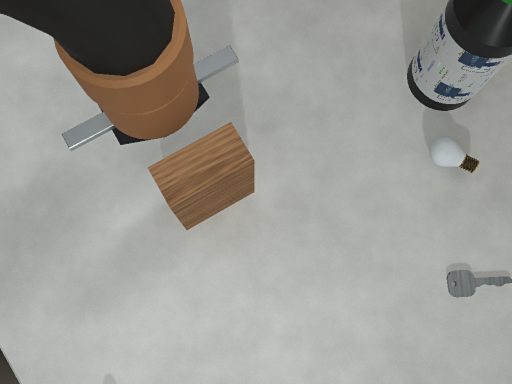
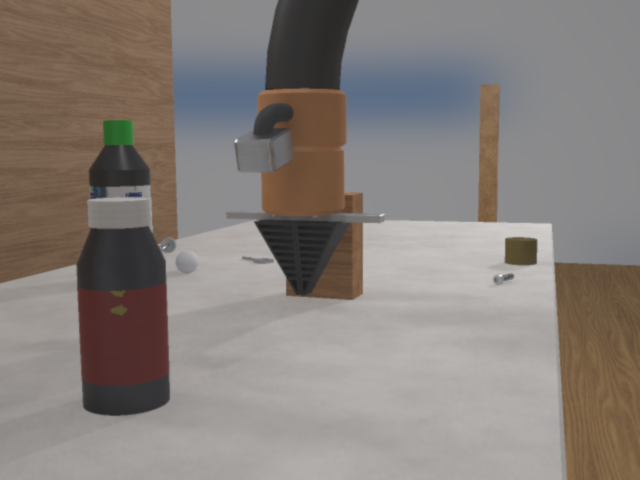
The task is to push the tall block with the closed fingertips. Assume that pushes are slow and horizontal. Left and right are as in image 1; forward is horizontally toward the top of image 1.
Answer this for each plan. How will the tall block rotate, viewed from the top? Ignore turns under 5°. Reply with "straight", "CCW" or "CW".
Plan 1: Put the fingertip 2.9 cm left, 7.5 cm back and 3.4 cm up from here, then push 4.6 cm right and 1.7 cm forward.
straight
